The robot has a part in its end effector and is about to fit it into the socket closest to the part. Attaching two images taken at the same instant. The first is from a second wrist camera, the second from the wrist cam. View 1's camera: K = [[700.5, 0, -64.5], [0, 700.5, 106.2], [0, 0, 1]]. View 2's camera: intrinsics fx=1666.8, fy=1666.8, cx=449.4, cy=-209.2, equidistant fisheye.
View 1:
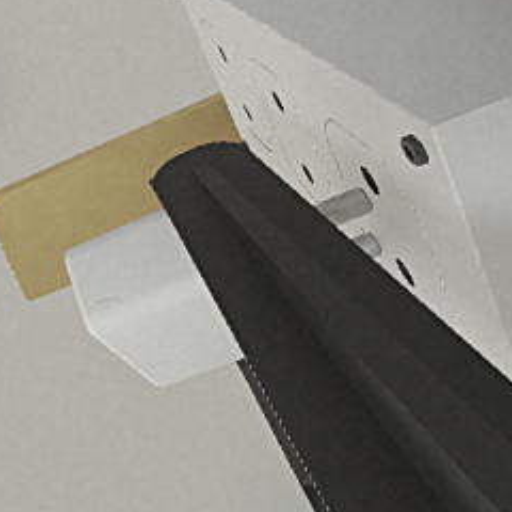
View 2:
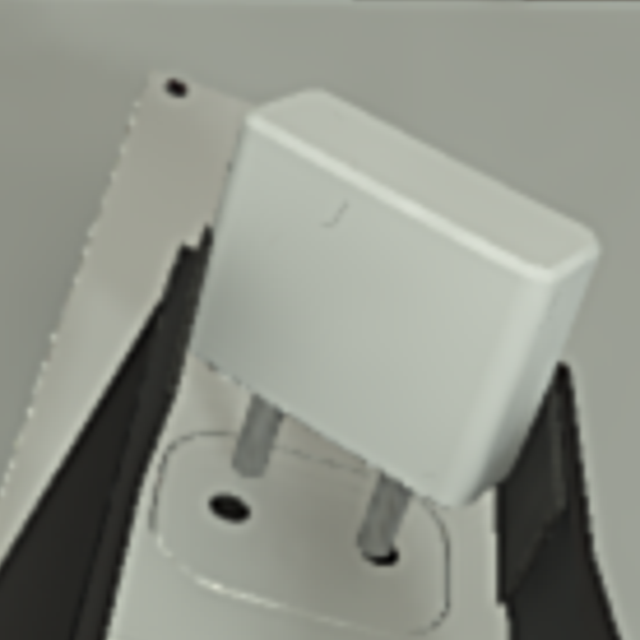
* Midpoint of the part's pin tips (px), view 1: (372,221)
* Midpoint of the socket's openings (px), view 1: (387,227)
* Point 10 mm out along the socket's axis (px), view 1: (327,250)
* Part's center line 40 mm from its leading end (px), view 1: (153,308)
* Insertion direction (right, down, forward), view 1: [0.88, -0.42, -0.23]
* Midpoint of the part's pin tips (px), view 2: (308,509)
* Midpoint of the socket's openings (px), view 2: (304,530)
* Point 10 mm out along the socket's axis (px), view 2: (331,472)
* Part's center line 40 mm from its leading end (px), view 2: (401,237)
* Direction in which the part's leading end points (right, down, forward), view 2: [-0.30, 0.94, 0.19]
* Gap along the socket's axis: 1.0 mm
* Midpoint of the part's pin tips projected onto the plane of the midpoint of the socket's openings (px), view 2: (305,515)
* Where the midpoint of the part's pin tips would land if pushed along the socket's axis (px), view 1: (378,219)
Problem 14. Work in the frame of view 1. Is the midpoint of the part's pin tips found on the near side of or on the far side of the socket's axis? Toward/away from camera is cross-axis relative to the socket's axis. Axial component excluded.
Far side
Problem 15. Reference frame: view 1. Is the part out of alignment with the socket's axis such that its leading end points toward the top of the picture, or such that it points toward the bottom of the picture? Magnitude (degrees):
Up, 1°
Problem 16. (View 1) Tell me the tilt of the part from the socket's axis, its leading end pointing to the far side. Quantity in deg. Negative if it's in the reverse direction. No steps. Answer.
-5
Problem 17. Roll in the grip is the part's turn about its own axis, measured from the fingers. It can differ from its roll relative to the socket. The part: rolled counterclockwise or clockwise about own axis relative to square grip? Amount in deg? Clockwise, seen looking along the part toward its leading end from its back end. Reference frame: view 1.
Clockwise, 32°
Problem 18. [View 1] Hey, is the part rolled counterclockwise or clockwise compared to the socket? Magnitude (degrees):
Clockwise, 32°
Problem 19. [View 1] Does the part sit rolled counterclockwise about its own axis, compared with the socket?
No
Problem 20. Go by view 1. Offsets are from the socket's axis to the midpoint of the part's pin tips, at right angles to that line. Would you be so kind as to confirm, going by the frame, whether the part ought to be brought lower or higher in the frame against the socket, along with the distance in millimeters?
Lower, 1.7 mm
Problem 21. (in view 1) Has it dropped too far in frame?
No
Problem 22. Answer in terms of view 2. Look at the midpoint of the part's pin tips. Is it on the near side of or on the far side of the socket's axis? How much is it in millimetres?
Far side, 2.9 mm
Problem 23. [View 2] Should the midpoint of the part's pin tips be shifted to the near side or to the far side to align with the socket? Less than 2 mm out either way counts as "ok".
Near side
